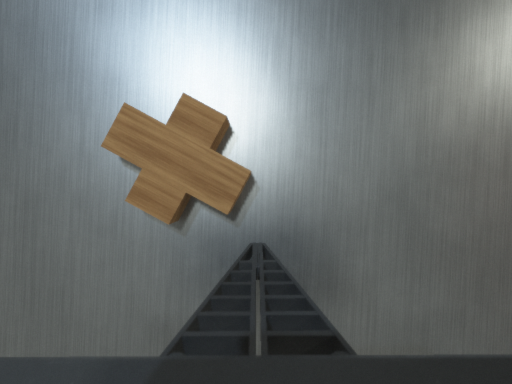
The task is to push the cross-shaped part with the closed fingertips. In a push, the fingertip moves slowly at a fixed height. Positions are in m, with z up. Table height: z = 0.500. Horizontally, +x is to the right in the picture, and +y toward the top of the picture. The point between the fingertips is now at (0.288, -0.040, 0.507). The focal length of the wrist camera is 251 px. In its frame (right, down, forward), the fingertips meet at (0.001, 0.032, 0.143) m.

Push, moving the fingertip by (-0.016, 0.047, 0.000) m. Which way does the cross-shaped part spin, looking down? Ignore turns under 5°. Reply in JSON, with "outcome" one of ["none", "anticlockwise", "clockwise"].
{"outcome": "anticlockwise"}
